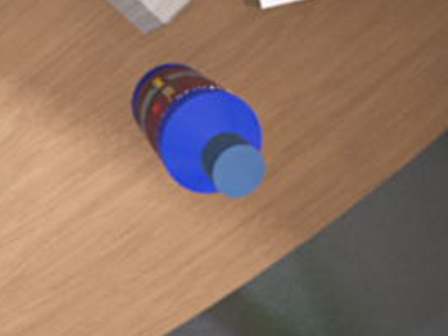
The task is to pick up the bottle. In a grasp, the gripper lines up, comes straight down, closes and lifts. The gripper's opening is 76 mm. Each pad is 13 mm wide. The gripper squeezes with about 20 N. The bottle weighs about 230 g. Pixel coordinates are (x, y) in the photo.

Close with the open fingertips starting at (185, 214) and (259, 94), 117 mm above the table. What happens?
It's held firmly, and lifts cleanly.
